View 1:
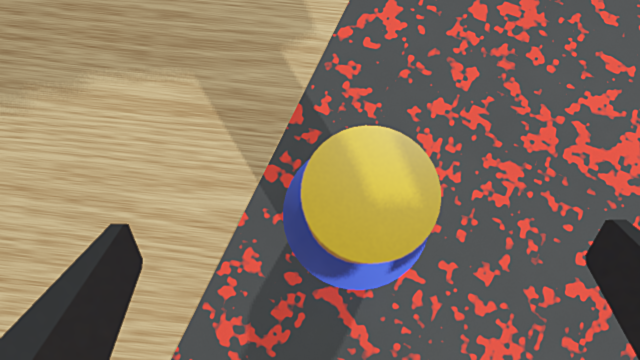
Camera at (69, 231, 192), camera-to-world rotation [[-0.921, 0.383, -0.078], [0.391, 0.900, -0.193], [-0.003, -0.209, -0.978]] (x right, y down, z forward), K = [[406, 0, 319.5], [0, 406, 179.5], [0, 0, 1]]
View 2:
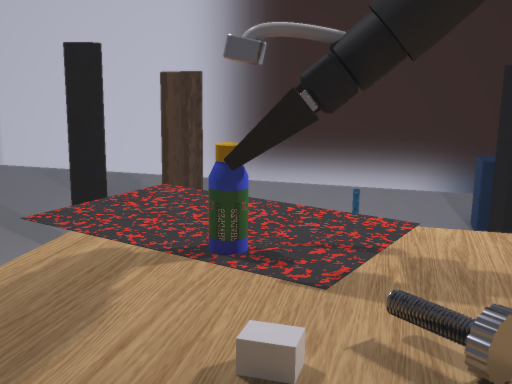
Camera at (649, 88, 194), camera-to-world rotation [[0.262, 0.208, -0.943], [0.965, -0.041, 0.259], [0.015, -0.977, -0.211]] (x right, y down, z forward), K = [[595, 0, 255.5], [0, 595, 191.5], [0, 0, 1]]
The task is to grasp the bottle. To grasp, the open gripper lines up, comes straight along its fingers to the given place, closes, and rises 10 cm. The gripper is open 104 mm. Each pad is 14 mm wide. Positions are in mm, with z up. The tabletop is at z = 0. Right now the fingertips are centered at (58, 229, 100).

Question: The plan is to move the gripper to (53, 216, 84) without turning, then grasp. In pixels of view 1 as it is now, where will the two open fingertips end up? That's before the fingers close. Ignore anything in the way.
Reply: (163, 193) and (548, 190)

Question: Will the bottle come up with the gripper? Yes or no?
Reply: Yes
